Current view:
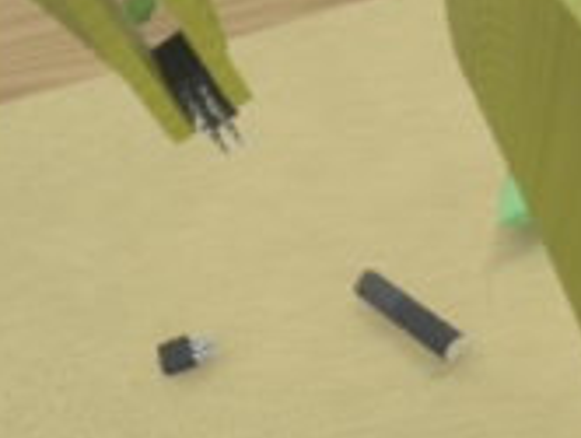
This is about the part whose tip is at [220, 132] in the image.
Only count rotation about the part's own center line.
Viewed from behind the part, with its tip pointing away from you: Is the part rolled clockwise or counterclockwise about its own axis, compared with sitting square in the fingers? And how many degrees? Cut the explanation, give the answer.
4° clockwise
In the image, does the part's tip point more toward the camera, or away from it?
Toward
